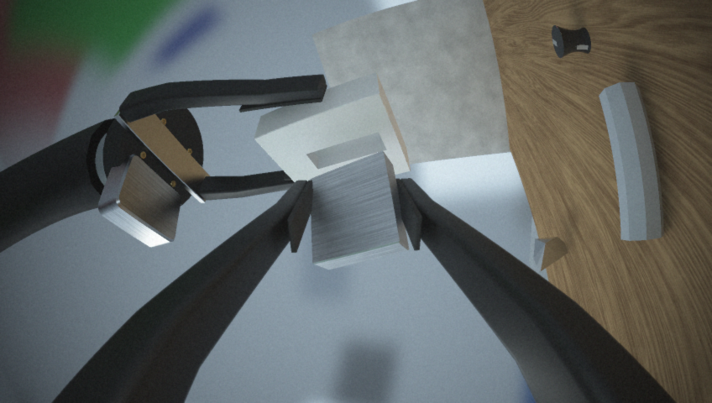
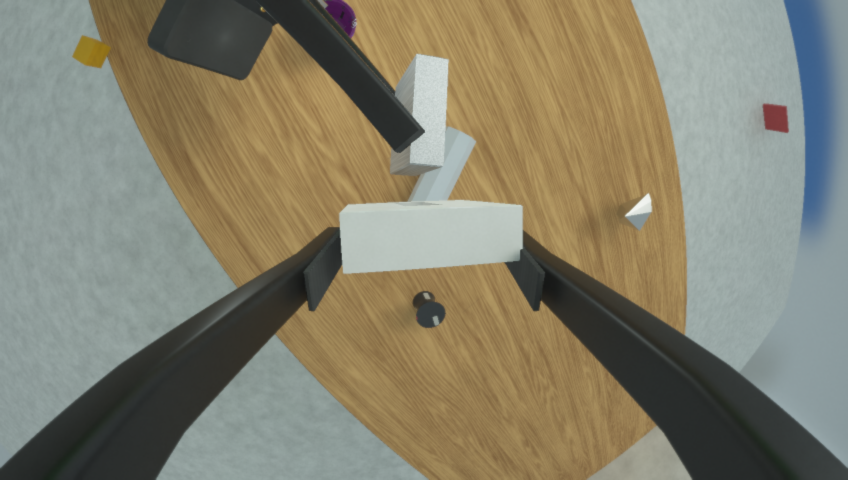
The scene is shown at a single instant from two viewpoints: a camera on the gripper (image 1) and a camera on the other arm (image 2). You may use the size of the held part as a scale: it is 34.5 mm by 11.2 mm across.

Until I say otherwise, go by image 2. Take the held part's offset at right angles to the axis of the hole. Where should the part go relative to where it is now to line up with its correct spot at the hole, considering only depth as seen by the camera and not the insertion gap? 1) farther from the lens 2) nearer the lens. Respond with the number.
2
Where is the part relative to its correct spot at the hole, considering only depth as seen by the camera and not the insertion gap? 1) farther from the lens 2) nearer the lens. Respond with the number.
1
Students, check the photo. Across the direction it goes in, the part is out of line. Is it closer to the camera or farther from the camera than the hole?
Farther
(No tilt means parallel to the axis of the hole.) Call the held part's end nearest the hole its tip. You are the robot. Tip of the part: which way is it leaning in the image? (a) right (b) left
b
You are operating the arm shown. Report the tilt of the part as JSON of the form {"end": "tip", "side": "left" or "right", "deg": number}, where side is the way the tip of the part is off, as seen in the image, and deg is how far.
{"end": "tip", "side": "left", "deg": 5}
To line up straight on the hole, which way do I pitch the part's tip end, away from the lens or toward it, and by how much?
Away from the lens, 3°
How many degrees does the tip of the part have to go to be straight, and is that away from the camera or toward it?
3°, away from the camera
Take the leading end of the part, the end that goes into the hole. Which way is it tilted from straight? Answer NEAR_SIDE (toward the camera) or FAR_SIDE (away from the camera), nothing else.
NEAR_SIDE
